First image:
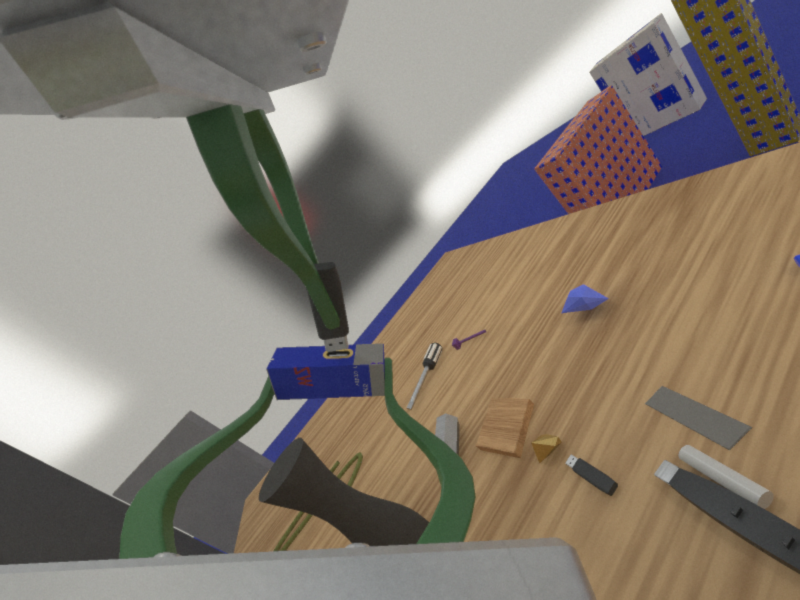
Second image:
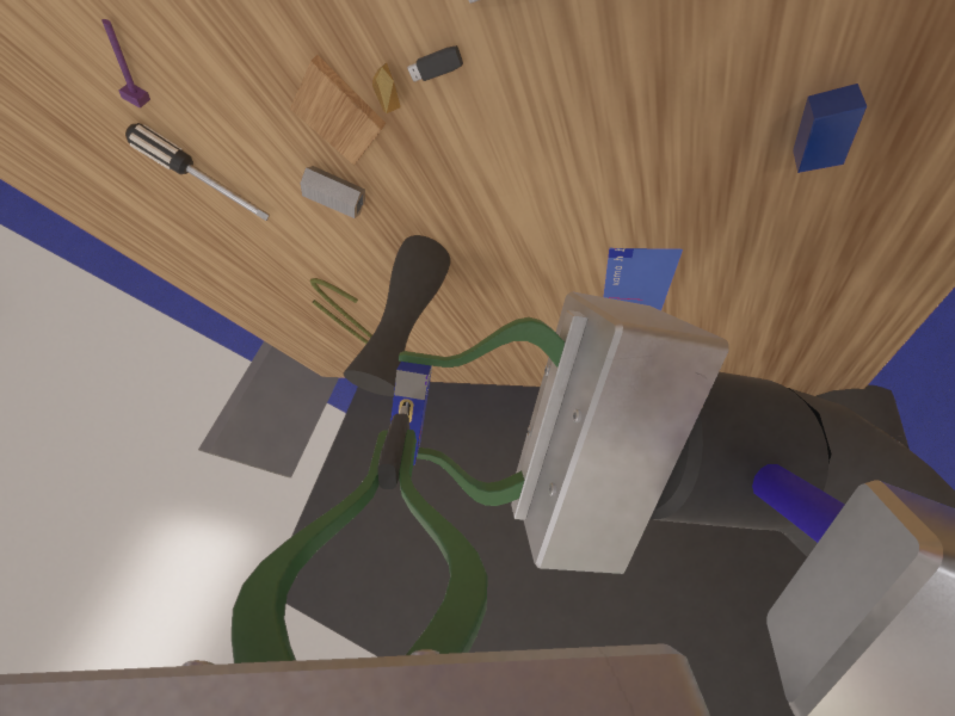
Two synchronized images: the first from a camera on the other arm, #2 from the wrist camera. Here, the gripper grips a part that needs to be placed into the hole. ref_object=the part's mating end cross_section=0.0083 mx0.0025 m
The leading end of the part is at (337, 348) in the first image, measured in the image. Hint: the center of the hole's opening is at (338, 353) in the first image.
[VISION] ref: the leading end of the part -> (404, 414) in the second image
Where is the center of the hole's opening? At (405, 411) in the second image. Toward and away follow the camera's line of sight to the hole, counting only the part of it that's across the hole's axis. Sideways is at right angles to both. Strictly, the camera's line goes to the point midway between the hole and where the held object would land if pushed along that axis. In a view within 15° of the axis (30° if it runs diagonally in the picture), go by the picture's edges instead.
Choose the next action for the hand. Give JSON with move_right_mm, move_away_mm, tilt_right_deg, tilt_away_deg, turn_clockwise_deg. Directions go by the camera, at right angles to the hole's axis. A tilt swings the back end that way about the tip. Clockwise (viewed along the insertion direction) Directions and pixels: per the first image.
{"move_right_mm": 0.0, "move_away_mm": 0.1, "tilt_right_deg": 2, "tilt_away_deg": 1, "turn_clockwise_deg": 9}
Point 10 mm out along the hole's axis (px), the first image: (334, 331)
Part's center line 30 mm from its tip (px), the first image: (321, 275)
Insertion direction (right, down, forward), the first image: [0.02, 0.86, 0.51]
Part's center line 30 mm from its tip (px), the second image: (389, 469)
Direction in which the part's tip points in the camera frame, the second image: [-0.03, -0.39, 0.92]
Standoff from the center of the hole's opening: 2.5 mm
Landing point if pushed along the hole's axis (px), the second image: (405, 411)
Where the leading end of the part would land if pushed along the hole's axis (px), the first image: (338, 353)
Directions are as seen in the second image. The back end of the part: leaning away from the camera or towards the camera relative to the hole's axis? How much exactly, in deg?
Away, 1°
